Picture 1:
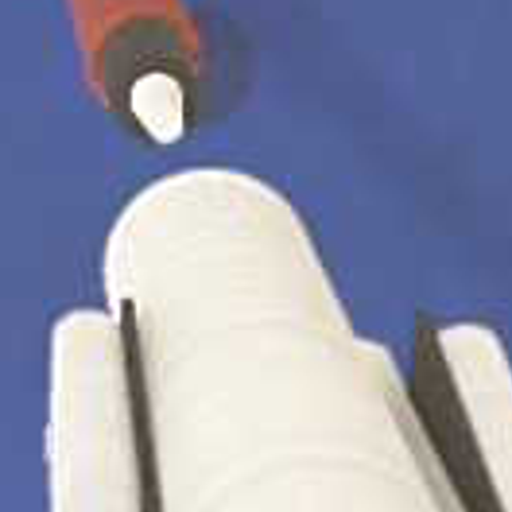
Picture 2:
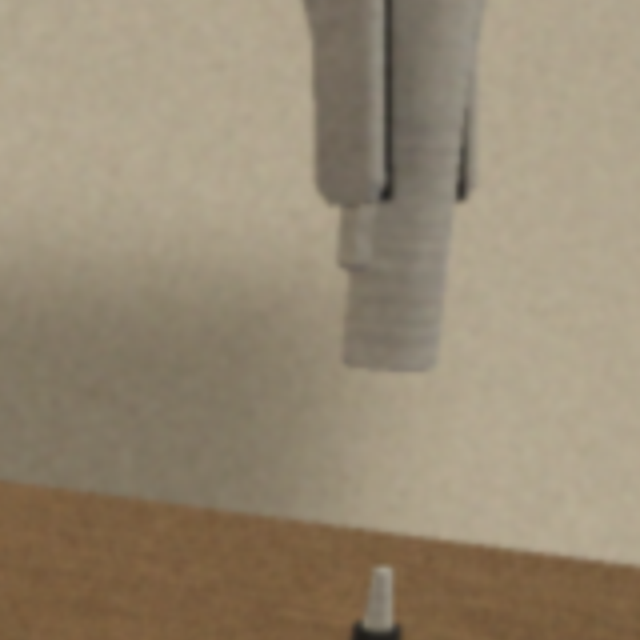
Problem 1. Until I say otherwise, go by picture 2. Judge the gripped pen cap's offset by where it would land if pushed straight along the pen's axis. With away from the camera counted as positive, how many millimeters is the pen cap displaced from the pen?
0.9 mm
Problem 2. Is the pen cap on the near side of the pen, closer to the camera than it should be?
No
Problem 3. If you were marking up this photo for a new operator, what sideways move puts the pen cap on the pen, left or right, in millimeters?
Right, 1.9 mm
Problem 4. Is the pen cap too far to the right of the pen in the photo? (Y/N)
N
